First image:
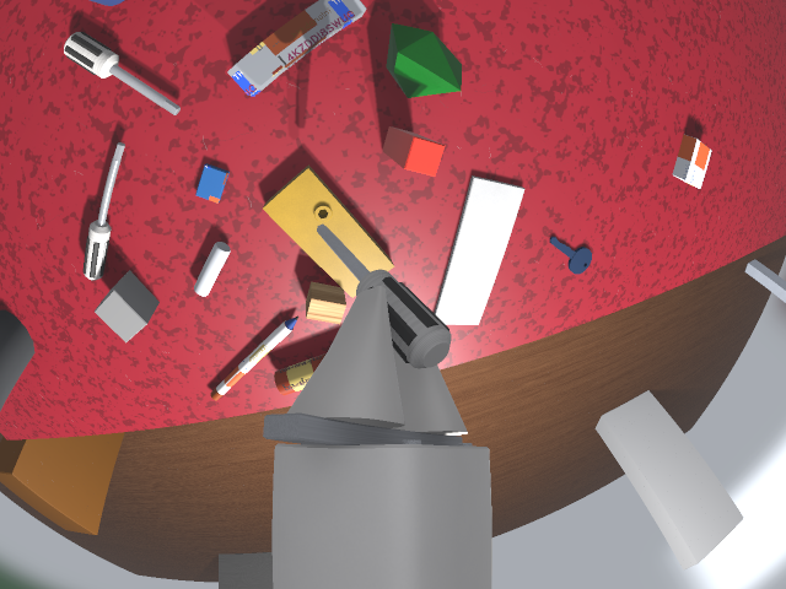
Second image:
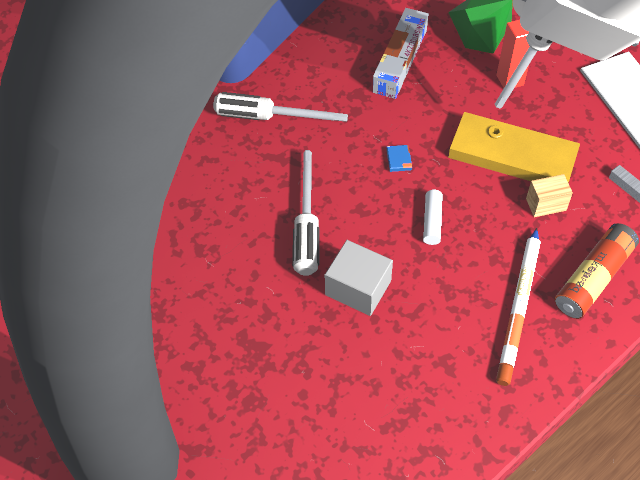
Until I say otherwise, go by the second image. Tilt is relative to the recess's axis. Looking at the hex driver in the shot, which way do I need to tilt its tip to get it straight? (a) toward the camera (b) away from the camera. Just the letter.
b
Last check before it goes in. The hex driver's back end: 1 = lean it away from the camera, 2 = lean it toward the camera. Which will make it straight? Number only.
2
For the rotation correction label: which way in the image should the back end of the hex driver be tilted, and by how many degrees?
Left, 16°
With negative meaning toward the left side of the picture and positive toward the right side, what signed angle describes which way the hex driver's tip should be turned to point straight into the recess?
+16°
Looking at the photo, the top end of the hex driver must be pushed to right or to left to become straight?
left
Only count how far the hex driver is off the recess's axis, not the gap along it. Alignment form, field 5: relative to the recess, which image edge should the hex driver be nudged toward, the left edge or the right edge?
Right edge
